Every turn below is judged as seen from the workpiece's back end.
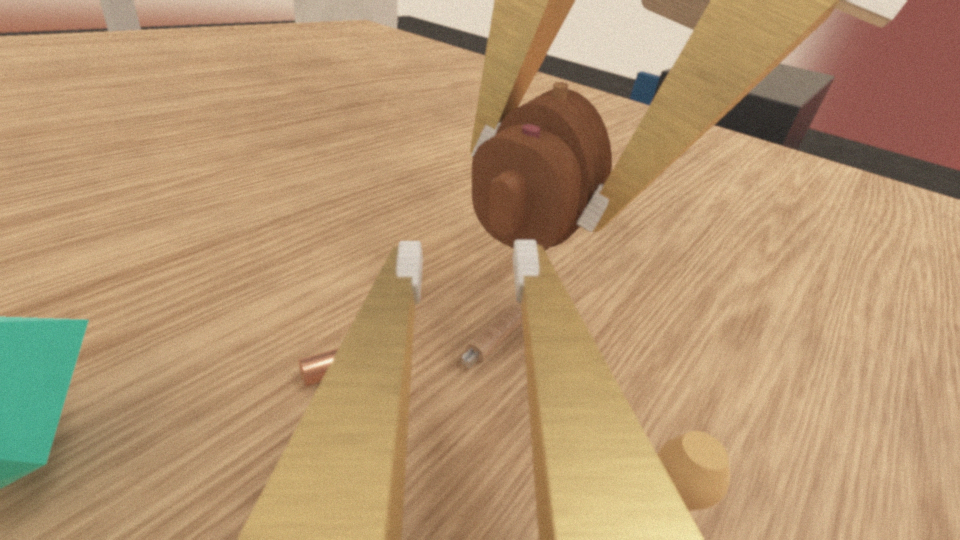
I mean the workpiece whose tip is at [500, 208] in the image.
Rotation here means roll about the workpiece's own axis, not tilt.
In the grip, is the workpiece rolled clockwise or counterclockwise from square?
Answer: Clockwise
